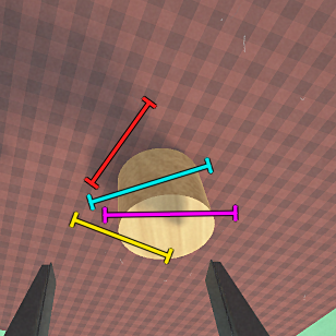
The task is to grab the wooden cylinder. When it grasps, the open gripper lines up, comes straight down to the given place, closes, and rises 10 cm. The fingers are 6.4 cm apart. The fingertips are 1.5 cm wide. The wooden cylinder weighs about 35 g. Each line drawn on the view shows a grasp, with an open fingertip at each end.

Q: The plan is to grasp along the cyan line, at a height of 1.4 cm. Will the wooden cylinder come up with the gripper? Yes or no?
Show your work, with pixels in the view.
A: Open fingertips: [90, 202] and [209, 165]
Way in: clear.
The fingers overlap it by 2.2 cm from their tips.
Width at the pads: 4.4 cm
Once gripped, the pads press on it about 15° from head-on.
Weight: about 35 g
Center of mass: [161, 203], 1.2 cm horizontally from the middle of where it's gripped
The pads can hold that.
Answer: Yes
